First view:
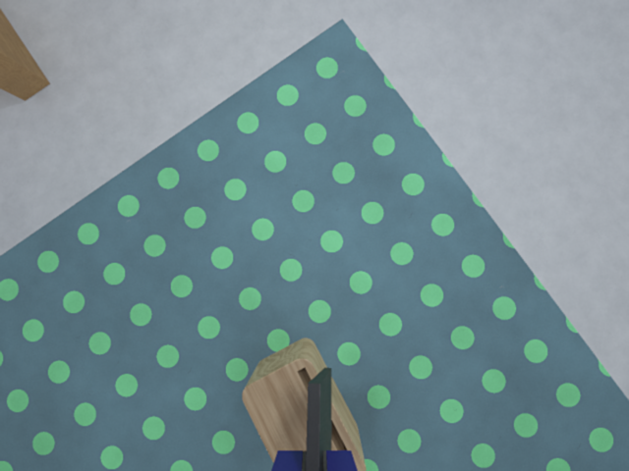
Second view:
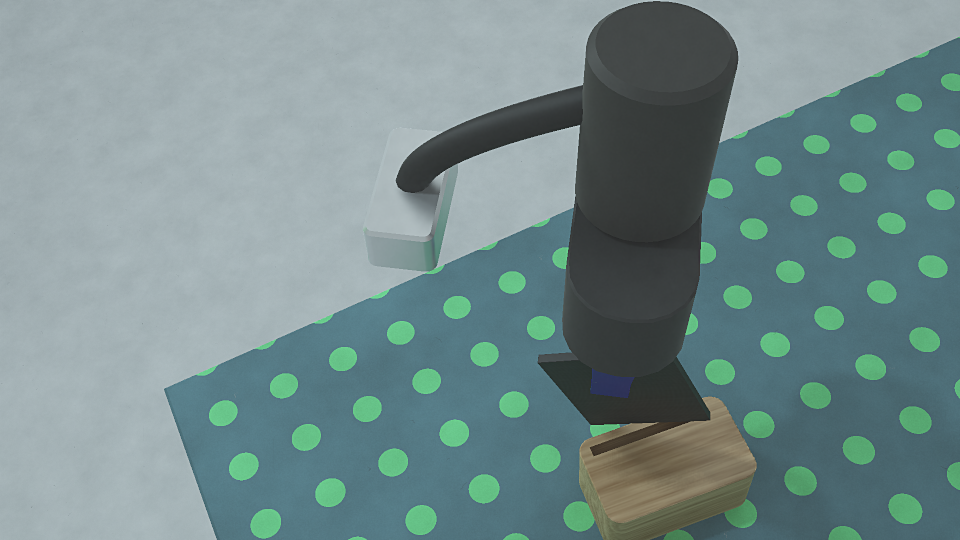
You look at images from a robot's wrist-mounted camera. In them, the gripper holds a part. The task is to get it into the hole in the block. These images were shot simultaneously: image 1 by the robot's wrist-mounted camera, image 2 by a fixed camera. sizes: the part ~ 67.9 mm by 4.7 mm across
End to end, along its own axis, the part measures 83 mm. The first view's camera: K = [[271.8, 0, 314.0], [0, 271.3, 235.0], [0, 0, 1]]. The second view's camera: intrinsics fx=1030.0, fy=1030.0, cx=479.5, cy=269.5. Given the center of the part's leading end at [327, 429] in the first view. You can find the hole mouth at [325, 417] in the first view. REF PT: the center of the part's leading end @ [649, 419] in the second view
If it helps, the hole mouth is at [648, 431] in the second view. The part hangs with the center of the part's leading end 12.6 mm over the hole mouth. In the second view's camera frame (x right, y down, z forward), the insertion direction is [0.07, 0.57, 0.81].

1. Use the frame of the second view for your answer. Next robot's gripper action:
Tilt the part's back end 19° to the right and 6° away from the viewer, pivoting on its leading end. Turn it 28° anticlockwise, as seen from its back end. Shift the part 1 mm toward the viewer. Then slide it straight in.
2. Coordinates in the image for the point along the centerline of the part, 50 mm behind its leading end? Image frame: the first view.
[320, 461]
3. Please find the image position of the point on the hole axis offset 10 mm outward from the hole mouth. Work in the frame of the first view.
[325, 427]
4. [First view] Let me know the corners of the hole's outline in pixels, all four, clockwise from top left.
[296, 371], [304, 367], [354, 463], [346, 468]
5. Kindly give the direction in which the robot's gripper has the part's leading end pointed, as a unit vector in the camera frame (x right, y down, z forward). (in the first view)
[0.11, 0.38, 0.92]
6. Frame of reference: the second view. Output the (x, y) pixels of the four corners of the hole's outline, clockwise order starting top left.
[589, 447], [702, 407], [707, 415], [593, 456]
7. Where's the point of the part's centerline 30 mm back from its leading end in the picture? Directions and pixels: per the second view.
[633, 397]
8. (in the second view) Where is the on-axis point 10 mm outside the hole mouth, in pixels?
[649, 423]
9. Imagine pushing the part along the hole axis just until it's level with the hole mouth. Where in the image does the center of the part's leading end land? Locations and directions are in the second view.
[648, 429]
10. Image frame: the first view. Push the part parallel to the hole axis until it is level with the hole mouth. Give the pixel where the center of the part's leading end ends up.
[327, 416]
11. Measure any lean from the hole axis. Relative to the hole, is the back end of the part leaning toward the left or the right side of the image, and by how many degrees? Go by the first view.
Toward the left side, 4 degrees
